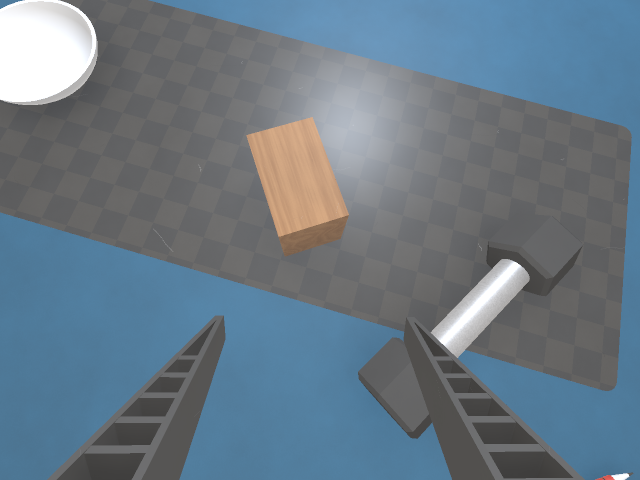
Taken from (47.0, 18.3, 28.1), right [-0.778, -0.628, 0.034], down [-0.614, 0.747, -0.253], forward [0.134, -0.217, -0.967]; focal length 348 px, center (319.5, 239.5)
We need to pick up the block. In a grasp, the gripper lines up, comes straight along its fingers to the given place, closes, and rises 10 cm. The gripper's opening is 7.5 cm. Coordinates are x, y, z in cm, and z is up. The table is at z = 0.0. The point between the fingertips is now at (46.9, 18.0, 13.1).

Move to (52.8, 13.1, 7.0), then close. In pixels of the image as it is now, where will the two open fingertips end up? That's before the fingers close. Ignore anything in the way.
(231, 205) and (348, 207)

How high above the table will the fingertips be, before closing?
7.0 cm

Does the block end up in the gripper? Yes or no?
No

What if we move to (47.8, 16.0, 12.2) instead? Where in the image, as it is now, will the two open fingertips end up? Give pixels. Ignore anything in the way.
(244, 279) and (408, 281)

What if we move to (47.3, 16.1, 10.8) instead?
(256, 289) and (407, 291)

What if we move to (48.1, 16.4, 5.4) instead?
(256, 295) and (372, 296)

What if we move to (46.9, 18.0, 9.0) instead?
(242, 328) and (384, 329)
